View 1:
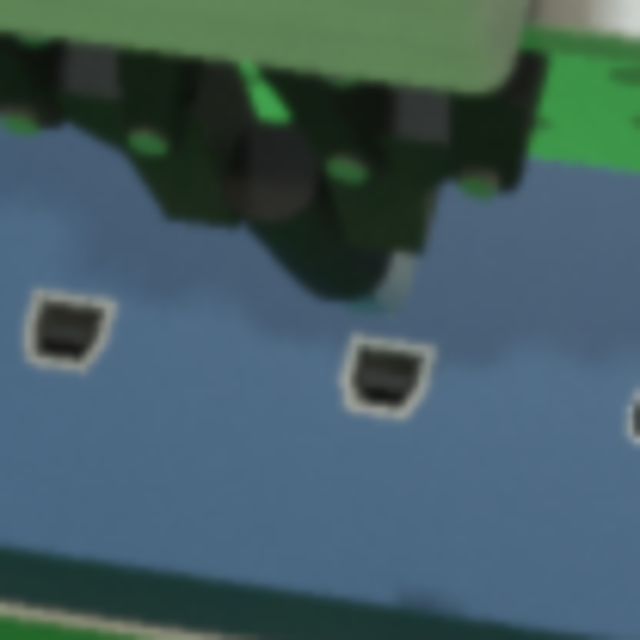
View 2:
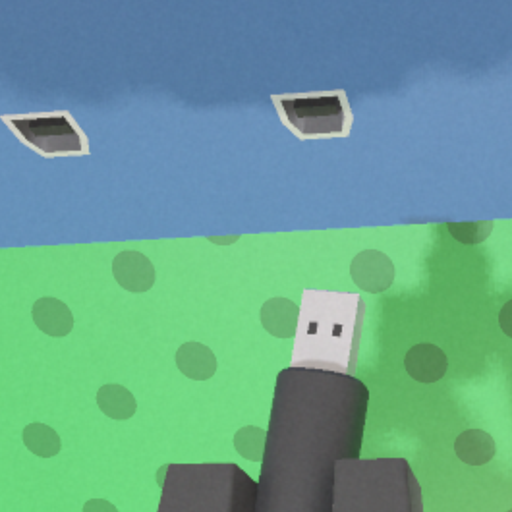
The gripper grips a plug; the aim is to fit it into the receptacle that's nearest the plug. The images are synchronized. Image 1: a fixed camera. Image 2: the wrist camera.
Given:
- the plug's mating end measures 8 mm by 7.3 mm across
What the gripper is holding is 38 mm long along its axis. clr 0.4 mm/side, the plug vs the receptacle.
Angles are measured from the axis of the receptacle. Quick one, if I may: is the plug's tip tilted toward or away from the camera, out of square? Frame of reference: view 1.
Away
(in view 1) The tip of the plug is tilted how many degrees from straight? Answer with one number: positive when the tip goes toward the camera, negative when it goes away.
-3°
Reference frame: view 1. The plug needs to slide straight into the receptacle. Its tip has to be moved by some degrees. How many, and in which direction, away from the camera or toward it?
3 degrees, toward the camera.
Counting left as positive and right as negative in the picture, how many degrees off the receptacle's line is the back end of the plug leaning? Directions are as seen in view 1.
11°
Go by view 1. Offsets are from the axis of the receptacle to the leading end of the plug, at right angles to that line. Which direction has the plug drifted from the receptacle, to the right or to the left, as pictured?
It has drifted to the right.
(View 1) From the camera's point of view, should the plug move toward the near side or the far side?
Toward the far side.
